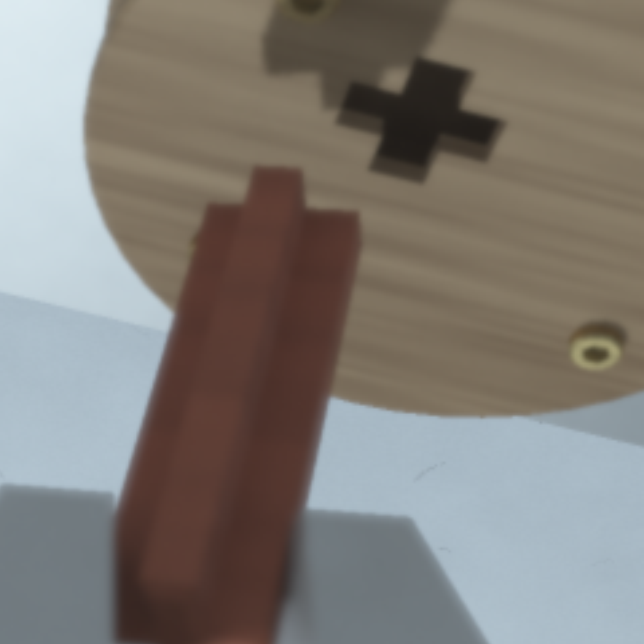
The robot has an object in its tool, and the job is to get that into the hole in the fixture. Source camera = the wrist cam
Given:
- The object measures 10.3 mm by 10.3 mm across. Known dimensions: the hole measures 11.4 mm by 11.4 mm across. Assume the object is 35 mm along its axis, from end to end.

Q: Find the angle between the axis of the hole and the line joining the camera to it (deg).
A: 42.7 deg
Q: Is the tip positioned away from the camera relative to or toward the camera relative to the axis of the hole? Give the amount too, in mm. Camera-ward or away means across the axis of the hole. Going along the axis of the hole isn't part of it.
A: Away, 0.4 mm
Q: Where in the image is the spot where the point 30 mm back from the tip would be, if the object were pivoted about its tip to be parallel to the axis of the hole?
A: (239, 591)
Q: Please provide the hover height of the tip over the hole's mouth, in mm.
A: 10.0 mm
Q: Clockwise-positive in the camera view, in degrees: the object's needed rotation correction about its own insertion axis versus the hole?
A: 20.2°
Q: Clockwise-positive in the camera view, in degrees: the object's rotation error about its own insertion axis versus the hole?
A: -20.2°
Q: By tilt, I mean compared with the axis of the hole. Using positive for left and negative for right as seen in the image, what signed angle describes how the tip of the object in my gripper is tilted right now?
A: -5.0°
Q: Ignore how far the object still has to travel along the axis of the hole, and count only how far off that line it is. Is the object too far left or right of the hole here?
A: left
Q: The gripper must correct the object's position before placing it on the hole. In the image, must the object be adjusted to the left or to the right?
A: To the right
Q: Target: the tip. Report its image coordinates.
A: (286, 217)
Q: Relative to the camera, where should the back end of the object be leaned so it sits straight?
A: Away from the camera
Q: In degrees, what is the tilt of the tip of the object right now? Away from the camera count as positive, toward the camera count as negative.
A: +1.8°
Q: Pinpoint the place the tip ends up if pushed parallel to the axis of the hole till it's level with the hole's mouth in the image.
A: (298, 117)
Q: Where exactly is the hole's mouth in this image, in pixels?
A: (420, 122)
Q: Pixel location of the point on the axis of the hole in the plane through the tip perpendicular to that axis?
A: (413, 224)
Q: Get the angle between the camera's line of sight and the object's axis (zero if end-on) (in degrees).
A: 44.6 deg
